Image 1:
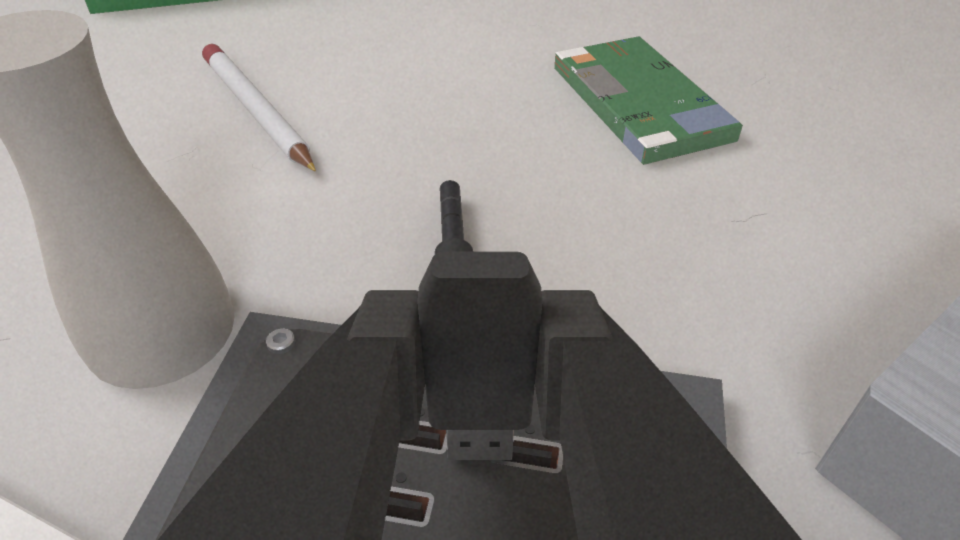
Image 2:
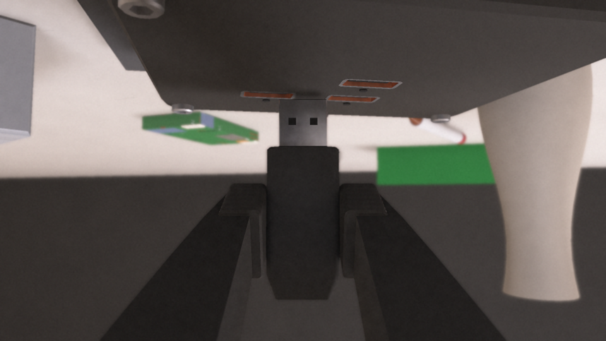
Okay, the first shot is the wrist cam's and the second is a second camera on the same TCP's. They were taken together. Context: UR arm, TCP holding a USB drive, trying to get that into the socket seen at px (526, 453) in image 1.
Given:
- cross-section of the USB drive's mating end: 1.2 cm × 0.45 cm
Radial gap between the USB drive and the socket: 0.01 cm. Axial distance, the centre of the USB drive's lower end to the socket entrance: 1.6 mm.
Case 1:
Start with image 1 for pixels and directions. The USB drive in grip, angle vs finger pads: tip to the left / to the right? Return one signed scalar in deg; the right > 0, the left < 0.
0
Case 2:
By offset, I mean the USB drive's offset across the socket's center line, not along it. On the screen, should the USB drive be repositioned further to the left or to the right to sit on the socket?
It should be repositioned further to the right.
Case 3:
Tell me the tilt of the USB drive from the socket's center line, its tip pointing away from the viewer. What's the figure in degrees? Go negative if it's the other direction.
0
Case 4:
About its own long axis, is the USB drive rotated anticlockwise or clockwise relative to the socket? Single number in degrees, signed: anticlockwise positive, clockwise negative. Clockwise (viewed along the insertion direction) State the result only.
+10
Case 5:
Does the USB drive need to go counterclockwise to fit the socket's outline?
No
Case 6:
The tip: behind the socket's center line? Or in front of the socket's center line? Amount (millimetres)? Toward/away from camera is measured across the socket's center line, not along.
0.8 mm in front
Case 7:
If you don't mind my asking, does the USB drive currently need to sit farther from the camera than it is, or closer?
farther
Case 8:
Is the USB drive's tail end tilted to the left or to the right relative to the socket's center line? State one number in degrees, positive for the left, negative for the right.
0
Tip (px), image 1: [480, 449]
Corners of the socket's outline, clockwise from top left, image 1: [496, 437], [559, 447], [557, 469], [492, 458]
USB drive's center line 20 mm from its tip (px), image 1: [480, 387]
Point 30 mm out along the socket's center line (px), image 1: [534, 354]
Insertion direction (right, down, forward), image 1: [0.00, 0.71, 0.71]
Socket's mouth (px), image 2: [268, 95]
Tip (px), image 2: [302, 100]
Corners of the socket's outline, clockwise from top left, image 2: [244, 91], [293, 93], [290, 98], [243, 96]
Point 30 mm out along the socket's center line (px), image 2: [267, 213]
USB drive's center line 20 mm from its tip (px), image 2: [302, 179]
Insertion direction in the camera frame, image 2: [0.00, -1.00, 0.08]
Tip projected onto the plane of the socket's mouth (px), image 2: [302, 94]
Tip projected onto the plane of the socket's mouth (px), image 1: [480, 454]
